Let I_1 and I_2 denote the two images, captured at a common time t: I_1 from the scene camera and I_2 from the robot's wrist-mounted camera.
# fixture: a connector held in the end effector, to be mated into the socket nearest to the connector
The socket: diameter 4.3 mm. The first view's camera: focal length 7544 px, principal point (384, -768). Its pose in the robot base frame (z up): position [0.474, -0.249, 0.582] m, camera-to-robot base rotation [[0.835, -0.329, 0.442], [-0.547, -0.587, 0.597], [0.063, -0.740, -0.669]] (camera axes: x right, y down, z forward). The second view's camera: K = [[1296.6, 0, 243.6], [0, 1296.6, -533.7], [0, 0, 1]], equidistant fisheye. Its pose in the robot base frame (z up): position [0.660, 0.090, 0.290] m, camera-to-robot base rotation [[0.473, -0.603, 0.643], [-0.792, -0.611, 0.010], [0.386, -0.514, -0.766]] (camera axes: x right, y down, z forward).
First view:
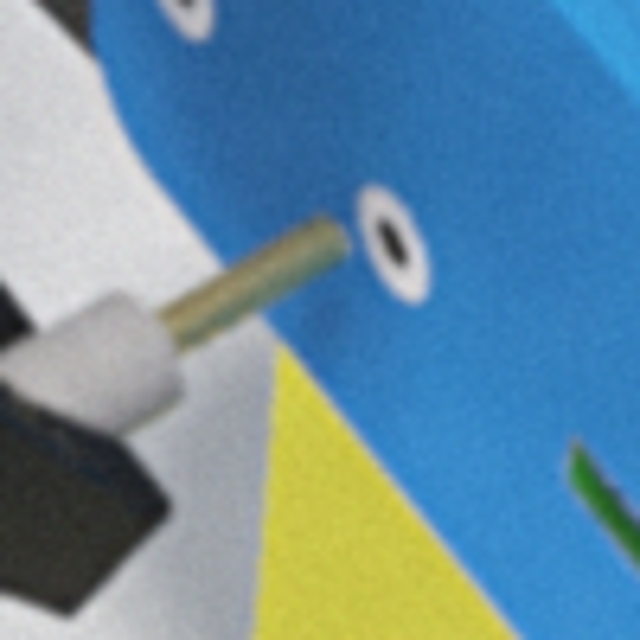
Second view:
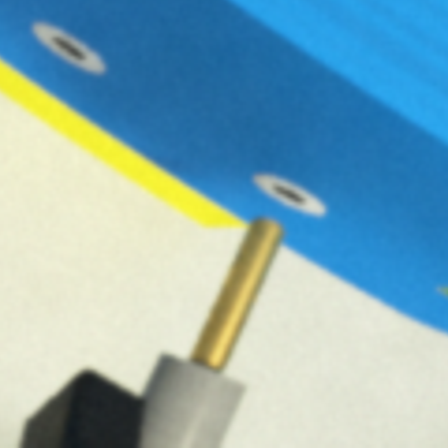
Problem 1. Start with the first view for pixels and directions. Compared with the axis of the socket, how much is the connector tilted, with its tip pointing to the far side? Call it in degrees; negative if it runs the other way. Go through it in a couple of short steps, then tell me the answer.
If it were straight, the connector would be seen about 67° from end-on
It's seen about 64° from end-on
Its rear end leans 67 - 64 = 3° to the near side, so its tip points to the far side
So: +3

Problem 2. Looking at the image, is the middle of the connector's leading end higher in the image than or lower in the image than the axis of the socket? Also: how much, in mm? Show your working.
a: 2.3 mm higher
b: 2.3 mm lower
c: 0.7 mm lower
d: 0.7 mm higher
Tip at (335, 235), socket at (393, 243)
Gap along the axis ≈ 4.4 mm
Pushed straight in, it lands at (386, 211)
Its miss has a component of 32.1 px toward the top of the picture
Scale that way ≈ 13.67 px/mm
Offset = 32.1 / 13.67 = 2.3 mm
So: a

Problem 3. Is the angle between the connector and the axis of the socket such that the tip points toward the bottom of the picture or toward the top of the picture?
Up

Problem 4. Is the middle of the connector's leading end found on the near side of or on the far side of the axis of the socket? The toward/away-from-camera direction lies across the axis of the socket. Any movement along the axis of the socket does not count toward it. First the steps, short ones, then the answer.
The first view: tip at (335, 235), socket at (393, 243)
The second view: tip at (270, 221), socket at (289, 194)
Let g be the gap along the axis, d the offset away from the first view's camera, and s the offset downward in the first view
s ≈ -2.3 mm
In the first view it looks 3.6 mm out along the axis: 0.92 g + 0.4 d = 3.6
In the second view it looks -0.3 mm across the axis (right is positive): -0.82 d + 0.58 s = -0.3
Solving: g = 4.5 mm, d = -1.3 mm
So: Near side
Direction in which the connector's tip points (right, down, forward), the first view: [0.77, -0.39, 0.51]
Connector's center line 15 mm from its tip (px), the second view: (215, 344)
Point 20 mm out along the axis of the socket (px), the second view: (200, 345)
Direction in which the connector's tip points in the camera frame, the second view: [0.38, -0.67, 0.64]
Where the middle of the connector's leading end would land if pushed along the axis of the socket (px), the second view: (289, 188)

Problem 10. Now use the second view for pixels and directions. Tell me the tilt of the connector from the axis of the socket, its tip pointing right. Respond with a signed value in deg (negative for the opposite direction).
-6

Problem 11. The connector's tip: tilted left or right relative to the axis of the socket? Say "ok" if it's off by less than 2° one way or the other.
Left
